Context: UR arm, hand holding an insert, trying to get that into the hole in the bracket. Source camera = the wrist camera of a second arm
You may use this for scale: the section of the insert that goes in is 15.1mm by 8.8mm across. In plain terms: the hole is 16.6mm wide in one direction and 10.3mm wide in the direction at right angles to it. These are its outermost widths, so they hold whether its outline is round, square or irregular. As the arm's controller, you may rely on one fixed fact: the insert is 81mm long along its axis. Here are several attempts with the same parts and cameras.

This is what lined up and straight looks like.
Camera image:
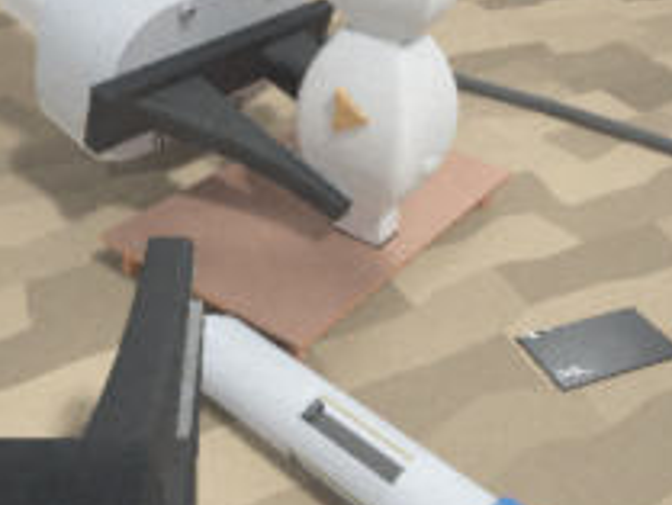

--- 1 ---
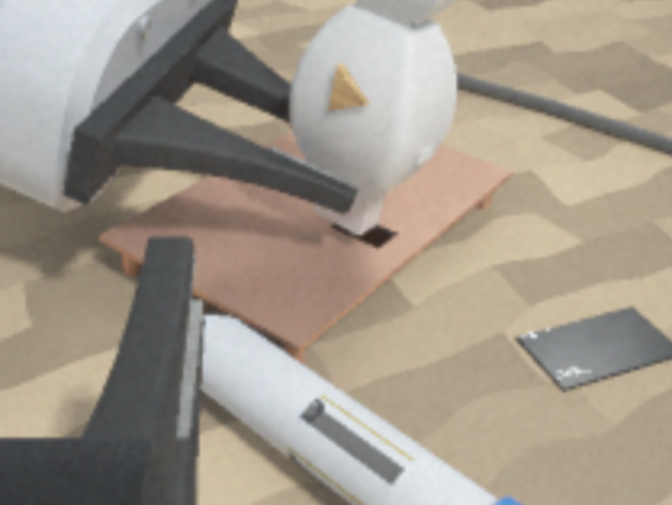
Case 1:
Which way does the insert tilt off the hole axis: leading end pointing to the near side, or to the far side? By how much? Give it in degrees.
2° to the near side
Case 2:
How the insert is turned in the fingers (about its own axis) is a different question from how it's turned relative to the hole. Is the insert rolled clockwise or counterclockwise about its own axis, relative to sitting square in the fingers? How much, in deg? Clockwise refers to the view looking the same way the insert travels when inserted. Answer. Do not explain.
24° clockwise
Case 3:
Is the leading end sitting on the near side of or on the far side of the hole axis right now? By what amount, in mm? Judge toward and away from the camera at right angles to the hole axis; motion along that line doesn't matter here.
3.6 mm to the near side
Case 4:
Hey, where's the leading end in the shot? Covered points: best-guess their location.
(345, 218)
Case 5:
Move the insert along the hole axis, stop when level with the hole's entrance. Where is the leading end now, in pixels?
(344, 235)

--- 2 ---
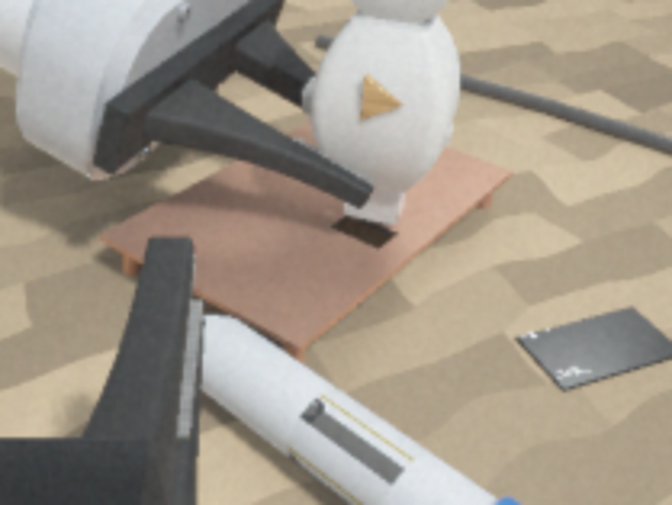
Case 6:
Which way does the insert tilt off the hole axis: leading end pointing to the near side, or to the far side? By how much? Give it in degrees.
0°
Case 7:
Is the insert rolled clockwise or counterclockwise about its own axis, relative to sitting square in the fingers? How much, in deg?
4° counterclockwise
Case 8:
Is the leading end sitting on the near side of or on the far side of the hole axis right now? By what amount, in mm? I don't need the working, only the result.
5.9 mm to the far side
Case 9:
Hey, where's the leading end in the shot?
(373, 212)
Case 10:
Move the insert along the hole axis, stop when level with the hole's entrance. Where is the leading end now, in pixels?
(372, 219)

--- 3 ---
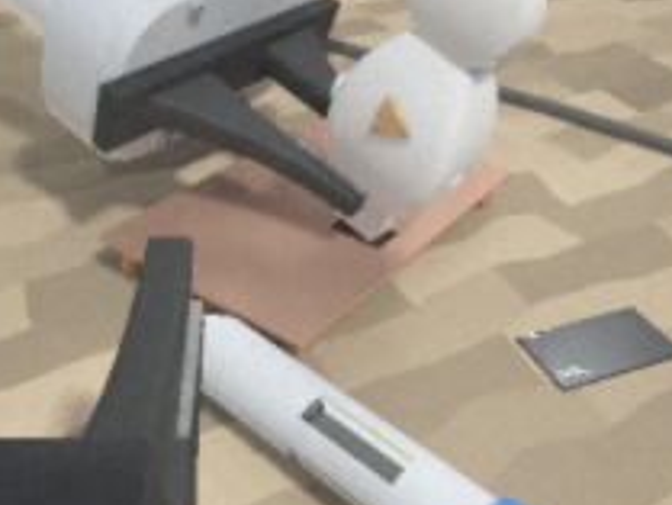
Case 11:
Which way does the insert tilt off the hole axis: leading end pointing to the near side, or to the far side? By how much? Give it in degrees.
7° to the far side
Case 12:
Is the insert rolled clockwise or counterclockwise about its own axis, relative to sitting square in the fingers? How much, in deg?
1° clockwise
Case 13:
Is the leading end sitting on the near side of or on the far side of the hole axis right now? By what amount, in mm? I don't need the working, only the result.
0.9 mm to the far side
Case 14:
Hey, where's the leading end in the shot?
(359, 220)
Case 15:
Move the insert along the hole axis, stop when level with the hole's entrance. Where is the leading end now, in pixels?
(358, 227)

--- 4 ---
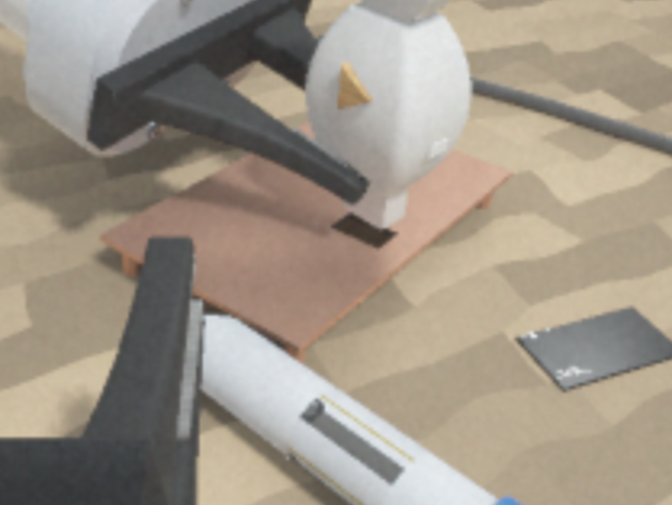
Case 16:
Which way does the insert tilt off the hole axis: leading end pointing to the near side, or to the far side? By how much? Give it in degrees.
1° to the far side
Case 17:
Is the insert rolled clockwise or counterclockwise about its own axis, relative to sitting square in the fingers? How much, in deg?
15° clockwise
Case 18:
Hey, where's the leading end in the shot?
(372, 212)
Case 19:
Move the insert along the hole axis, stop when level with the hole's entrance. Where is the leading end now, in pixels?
(370, 230)
